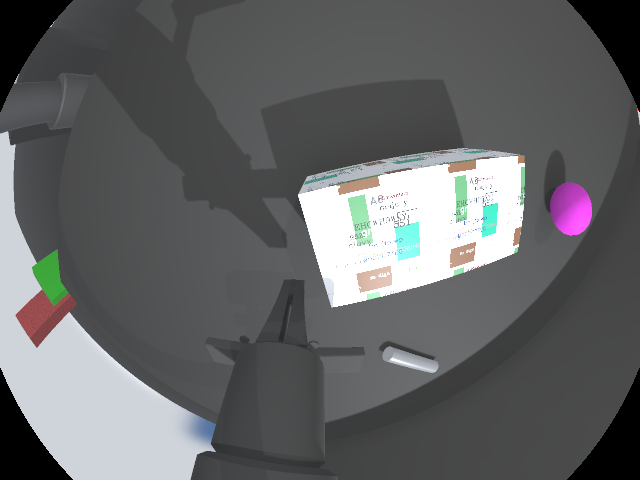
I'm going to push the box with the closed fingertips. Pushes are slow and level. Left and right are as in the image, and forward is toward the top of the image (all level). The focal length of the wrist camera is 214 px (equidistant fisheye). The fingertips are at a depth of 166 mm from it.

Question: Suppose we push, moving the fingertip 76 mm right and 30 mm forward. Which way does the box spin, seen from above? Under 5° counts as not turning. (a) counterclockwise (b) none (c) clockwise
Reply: a
